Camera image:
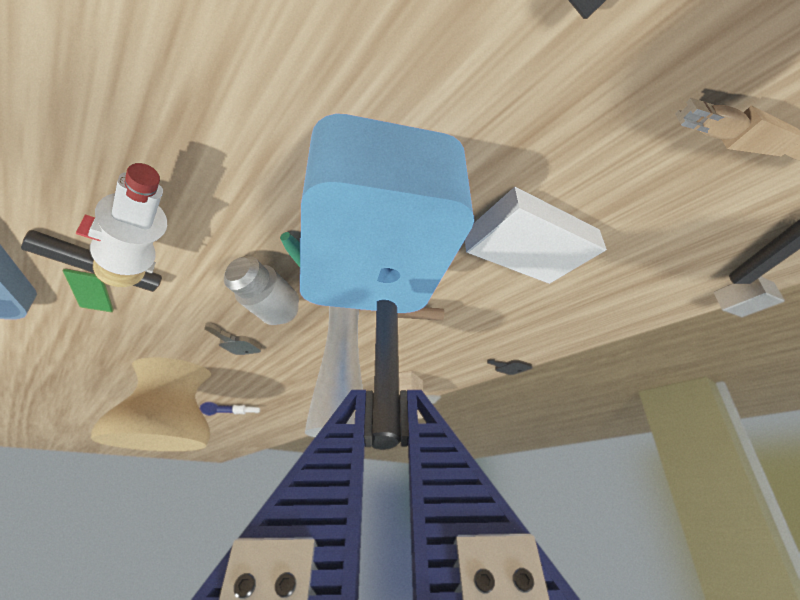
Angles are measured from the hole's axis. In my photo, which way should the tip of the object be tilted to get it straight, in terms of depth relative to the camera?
Toward the camera

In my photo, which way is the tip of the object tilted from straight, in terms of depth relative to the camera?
Away from the camera

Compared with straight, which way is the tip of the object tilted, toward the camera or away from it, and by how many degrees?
Away from the camera, 16°

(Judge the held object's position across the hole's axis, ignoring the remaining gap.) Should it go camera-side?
Yes.

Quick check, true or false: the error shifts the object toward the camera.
False

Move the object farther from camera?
No

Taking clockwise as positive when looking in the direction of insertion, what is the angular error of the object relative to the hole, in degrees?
-9°

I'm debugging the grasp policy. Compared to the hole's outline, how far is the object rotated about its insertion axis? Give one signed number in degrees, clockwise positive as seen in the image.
-9°

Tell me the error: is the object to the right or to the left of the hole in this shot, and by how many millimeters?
To the left, 0.9 millimeters

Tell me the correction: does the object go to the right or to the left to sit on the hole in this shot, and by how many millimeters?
To the right, 0.9 millimeters
